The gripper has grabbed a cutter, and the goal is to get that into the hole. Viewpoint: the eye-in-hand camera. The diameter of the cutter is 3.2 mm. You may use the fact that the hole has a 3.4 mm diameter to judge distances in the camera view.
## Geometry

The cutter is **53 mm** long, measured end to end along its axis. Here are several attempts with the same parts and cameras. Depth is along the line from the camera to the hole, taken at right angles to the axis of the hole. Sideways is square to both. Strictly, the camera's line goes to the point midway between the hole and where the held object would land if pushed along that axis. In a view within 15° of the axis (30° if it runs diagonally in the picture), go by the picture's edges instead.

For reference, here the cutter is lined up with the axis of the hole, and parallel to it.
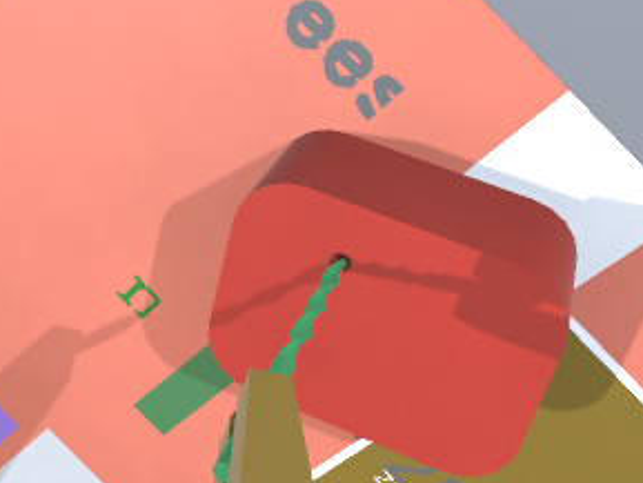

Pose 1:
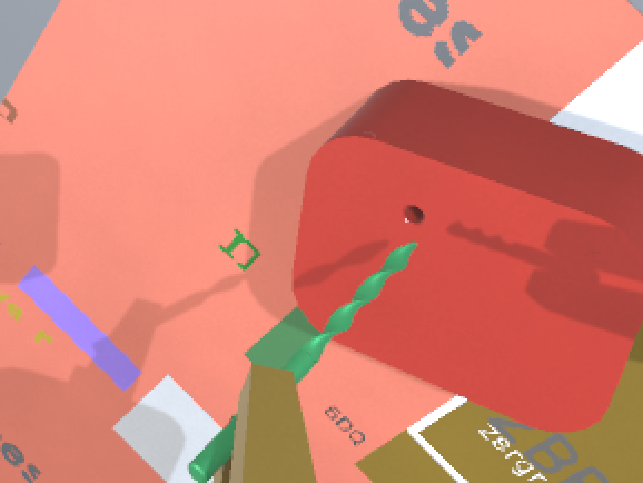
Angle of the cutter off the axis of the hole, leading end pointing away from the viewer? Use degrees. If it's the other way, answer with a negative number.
-9
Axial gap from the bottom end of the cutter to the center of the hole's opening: 8 mm

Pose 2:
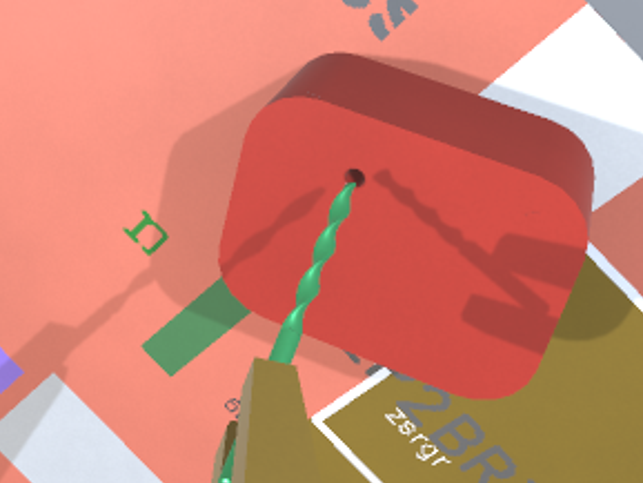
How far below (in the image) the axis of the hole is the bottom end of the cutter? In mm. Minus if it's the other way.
-2
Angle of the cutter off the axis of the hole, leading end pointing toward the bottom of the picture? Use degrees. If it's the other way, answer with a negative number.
-21
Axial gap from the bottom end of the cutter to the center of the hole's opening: 6 mm

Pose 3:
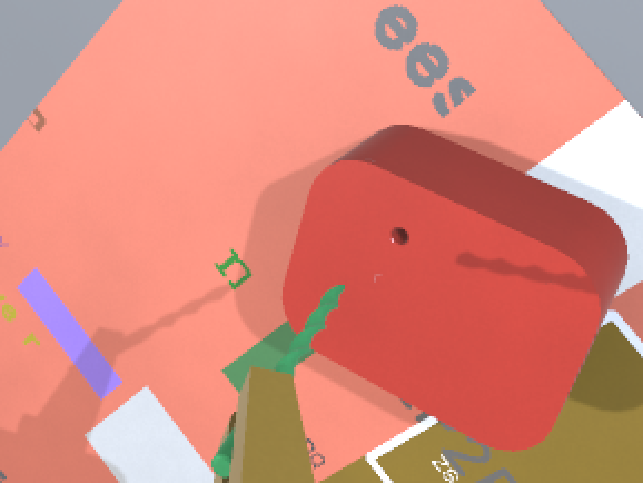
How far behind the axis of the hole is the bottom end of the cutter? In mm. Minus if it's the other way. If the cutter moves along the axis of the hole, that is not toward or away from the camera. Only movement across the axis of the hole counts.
2
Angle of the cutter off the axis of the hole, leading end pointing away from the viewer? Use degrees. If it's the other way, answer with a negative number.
9
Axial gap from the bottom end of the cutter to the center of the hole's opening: 23 mm

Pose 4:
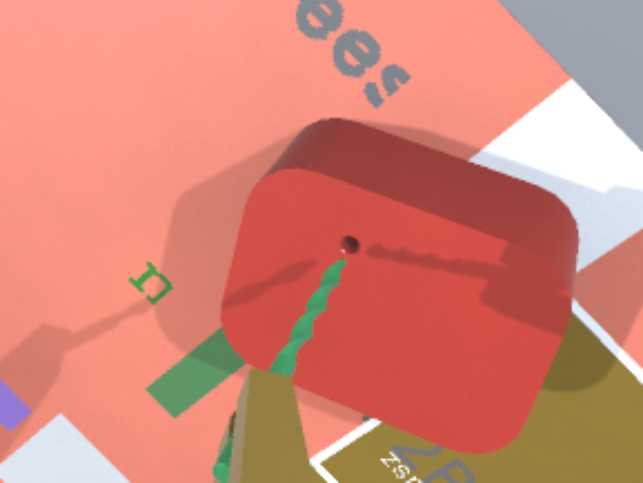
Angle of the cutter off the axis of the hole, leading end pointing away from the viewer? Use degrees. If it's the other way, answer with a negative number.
0
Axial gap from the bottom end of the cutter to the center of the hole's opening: 7 mm

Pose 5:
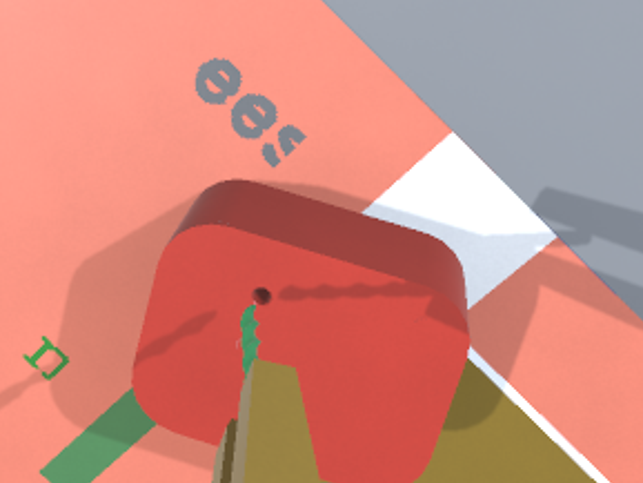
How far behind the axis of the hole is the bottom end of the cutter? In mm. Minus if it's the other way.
-1
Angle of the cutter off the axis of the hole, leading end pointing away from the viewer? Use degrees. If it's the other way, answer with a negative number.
10
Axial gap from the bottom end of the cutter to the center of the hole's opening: 8 mm

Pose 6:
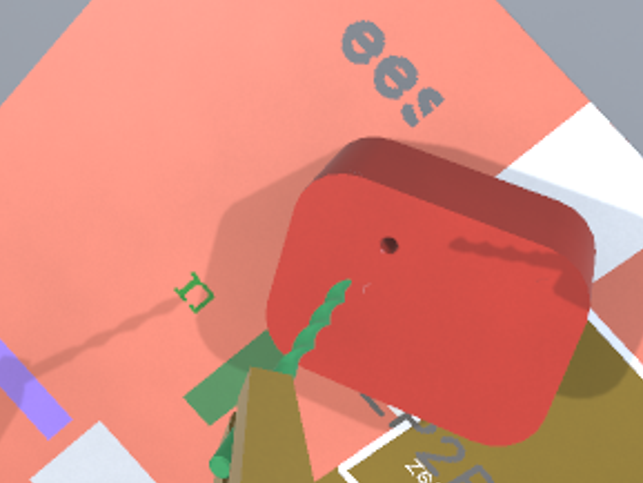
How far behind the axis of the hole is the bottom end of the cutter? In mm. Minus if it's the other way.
-2
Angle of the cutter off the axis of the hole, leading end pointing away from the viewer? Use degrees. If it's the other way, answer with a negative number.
-1
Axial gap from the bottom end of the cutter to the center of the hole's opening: 25 mm

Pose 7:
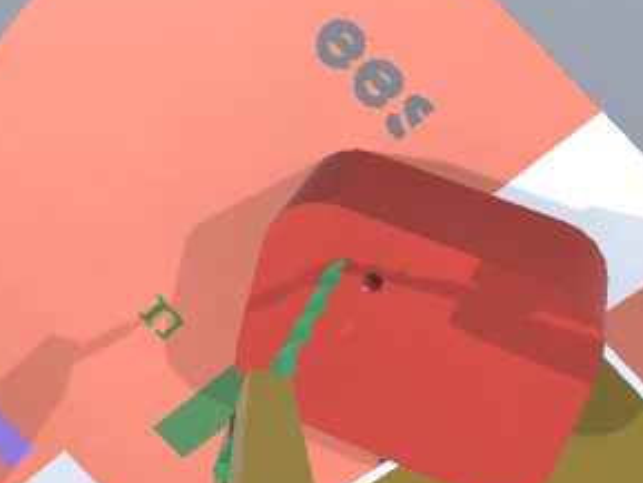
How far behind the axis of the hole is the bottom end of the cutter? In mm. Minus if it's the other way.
0
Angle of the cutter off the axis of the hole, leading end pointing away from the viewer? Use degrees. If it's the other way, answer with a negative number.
-1
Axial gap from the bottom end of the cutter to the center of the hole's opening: 0 mm
